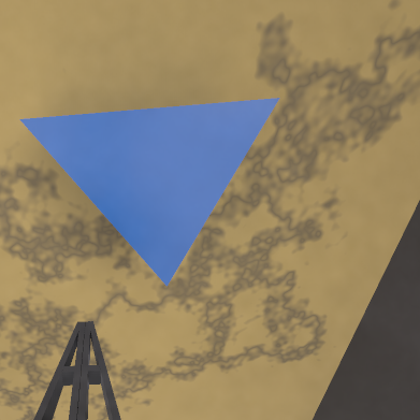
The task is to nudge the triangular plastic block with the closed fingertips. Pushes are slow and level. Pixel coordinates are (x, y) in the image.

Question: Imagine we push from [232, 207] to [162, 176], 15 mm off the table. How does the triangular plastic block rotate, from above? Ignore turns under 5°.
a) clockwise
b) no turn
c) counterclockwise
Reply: b
